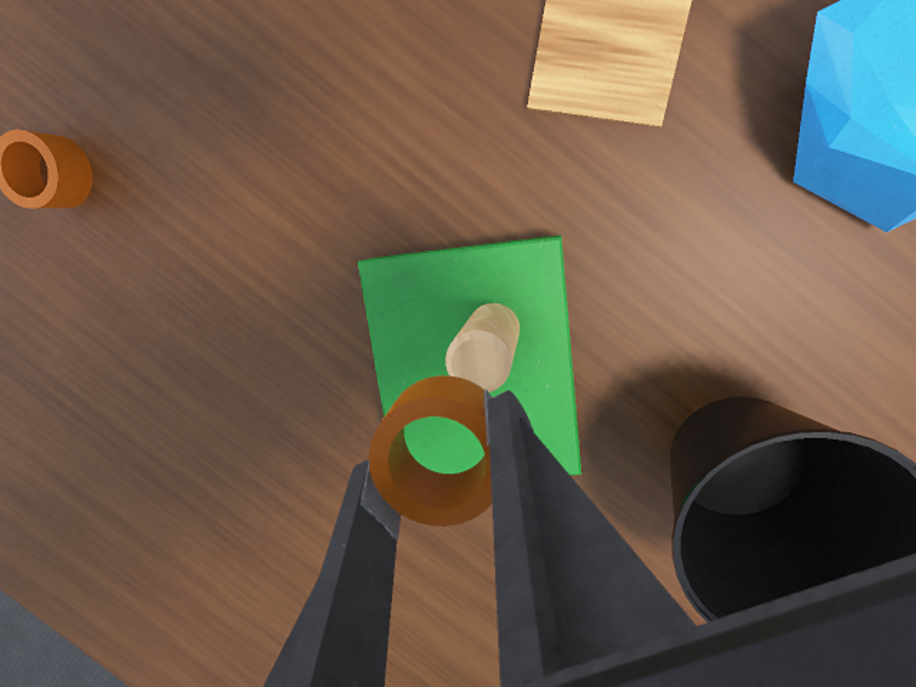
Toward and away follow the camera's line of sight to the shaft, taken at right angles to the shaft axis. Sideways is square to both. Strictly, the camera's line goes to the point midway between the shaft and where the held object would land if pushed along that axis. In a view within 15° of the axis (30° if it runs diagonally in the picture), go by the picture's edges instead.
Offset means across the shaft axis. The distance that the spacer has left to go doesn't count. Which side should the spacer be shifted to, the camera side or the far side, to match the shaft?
The camera side, 11.7 mm.
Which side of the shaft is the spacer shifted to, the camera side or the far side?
The far side, 11.7 mm.
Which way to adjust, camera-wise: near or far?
Near.
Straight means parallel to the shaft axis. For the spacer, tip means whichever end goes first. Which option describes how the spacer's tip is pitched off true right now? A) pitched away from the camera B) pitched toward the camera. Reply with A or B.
A
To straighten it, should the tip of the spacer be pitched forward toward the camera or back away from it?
The tip should be pitched forward toward the camera.
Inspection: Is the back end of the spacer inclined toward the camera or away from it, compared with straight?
The back end is inclined 3° toward the camera.
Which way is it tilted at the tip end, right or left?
left
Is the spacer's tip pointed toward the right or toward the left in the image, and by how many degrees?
Toward the left, 2°
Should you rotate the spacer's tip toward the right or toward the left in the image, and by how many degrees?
Toward the right, 2°
